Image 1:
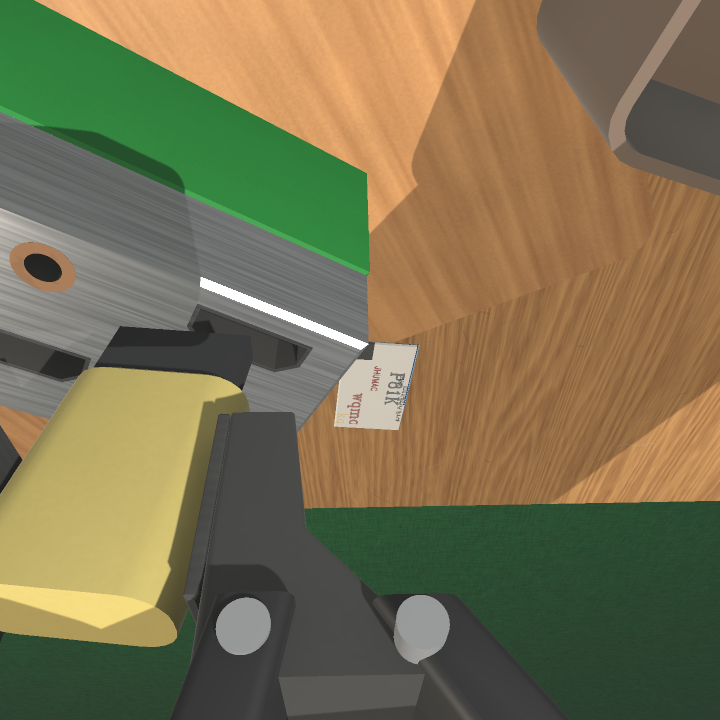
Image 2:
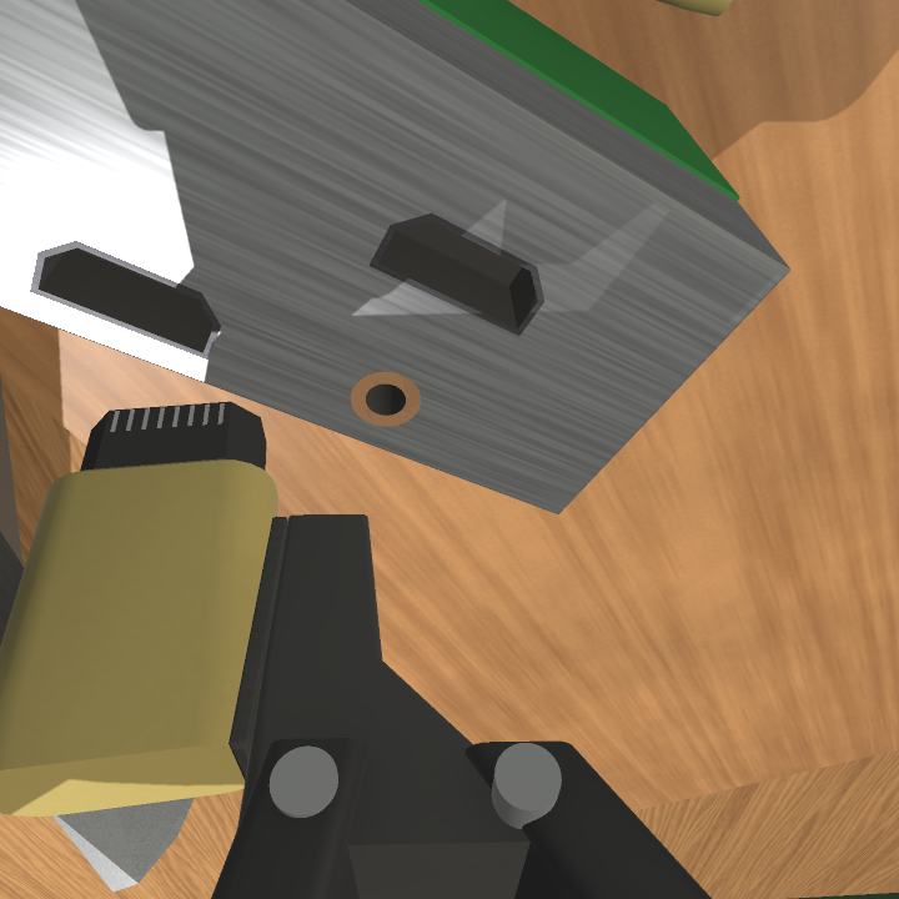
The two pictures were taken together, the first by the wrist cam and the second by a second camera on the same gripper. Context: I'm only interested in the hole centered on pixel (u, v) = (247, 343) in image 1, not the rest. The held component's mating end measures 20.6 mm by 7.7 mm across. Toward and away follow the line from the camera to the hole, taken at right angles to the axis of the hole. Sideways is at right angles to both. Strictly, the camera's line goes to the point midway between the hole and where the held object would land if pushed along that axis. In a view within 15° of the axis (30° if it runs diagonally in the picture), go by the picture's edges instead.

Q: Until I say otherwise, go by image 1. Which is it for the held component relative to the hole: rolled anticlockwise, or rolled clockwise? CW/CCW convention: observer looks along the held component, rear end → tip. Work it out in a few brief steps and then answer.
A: Across its tip, its midline runs from (126, 344) to (253, 353)
Matched to the hole, that would run from (126, 320) to (248, 375)
So it's rolled about 28° anticlockwise
=> Anticlockwise

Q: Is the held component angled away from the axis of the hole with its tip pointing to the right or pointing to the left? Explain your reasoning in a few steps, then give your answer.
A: Tip at (189, 348)
30 mm back along its center line: (113, 507)
If it were straight, that would be at (142, 519)
The difference has a component of 29.9 px to the left
At about 8.59 px/mm, that's 29.9 / 8.59 = 3.5 mm
Its rear end leans asin(3.5 / 30) = 7° that way, so its tip points to the right
=> Right

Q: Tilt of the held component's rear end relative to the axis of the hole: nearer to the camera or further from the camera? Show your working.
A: If it were straight, the held component would be seen about 47° from end-on
It's seen about 45° from end-on
Its rear end leans 47 - 45 = 2° nearer to the camera, so its tip points further from the camera
=> Nearer

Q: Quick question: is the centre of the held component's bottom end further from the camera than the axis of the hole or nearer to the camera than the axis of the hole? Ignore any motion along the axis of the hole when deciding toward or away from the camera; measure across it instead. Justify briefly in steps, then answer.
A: Image 1: tip at (189, 348), hole at (247, 343)
Image 2: tip at (178, 426), hole at (131, 298)
Let g be the gap along the axis, d the offset away from image 1's camera, and s the offset to the right in image 1
s ≈ -9.3 mm
In image 1 it looks 2.5 mm out along the axis: 0.71 g + 0.7 d + 0.04 s = 2.5
In image 2 it looks 11.6 mm out along the axis: 0.59 g - 0.76 d + 0.26 s = 11.6
Solving: g = 12.6 mm, d = -8.7 mm
=> Nearer

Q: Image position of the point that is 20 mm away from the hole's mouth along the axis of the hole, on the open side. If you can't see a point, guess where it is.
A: (232, 428)

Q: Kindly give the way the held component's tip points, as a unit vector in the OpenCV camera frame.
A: [0.09, -0.65, 0.75]

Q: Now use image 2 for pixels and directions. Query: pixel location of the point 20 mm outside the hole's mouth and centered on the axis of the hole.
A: (79, 394)

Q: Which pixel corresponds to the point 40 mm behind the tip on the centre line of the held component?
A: (127, 744)

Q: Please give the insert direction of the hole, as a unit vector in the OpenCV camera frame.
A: [-0.04, -0.68, 0.74]

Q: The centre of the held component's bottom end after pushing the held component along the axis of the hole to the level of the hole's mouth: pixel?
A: (199, 367)

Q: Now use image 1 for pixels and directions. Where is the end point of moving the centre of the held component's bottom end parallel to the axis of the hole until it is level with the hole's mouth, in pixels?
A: (203, 297)
